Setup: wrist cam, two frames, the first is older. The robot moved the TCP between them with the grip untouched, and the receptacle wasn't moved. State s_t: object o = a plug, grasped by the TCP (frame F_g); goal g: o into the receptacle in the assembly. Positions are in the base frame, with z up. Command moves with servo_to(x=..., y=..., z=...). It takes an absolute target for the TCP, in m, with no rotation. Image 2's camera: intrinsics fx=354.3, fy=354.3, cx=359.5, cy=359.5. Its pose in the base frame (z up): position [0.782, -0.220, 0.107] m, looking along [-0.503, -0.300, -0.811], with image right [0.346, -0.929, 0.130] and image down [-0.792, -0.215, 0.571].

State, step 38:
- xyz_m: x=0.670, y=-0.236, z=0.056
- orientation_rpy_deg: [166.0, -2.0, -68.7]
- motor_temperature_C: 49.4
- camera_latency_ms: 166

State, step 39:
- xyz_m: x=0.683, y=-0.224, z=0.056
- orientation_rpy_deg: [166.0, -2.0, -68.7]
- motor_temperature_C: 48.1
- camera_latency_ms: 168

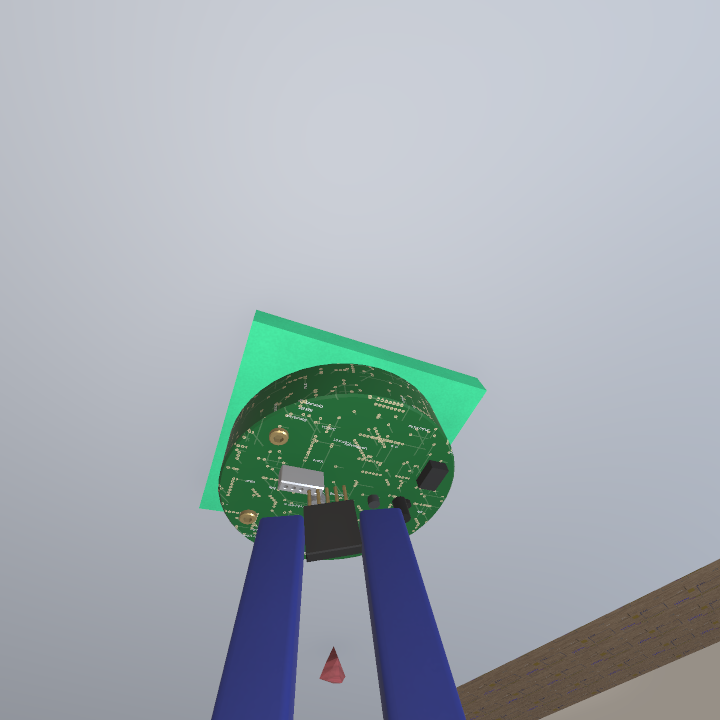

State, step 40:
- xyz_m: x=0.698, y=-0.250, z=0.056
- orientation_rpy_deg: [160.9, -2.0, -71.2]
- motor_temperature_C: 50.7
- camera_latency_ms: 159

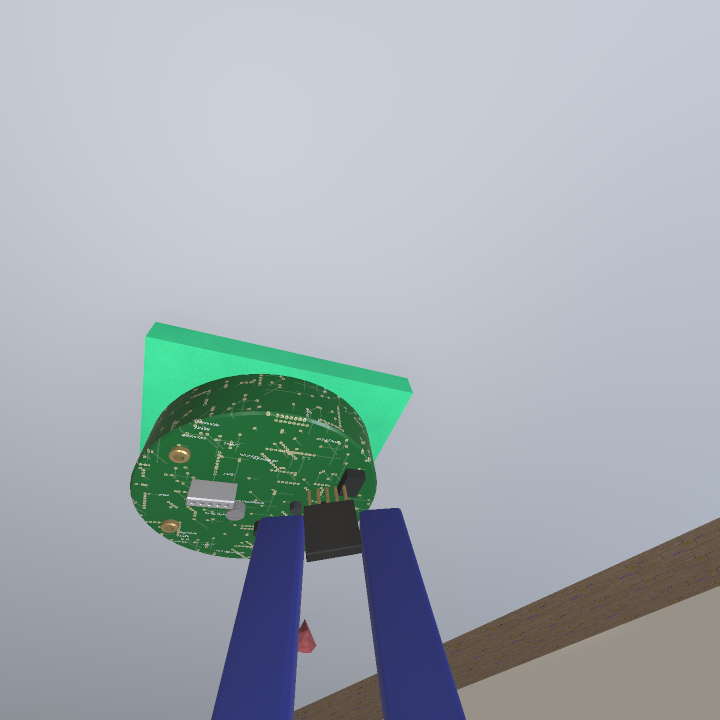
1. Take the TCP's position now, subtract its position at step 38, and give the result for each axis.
x=0.028, y=-0.014, z=0.000

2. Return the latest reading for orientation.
[160.9, -2.0, -71.2]
